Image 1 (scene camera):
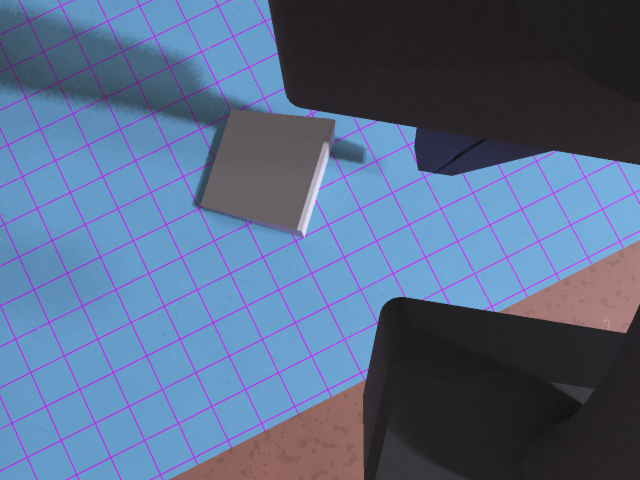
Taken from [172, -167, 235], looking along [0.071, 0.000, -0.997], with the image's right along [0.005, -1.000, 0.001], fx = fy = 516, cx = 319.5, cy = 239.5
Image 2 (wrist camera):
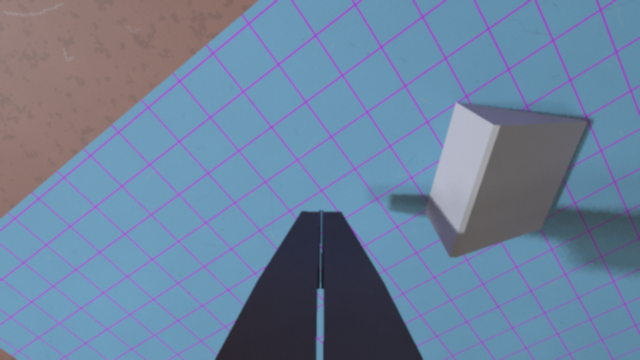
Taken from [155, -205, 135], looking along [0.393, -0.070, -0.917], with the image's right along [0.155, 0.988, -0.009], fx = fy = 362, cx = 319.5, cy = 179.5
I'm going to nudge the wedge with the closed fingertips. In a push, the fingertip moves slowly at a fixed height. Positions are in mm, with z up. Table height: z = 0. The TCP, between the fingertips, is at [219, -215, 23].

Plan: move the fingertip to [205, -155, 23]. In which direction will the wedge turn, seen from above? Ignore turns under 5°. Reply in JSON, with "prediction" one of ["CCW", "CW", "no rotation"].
{"prediction": "CW"}
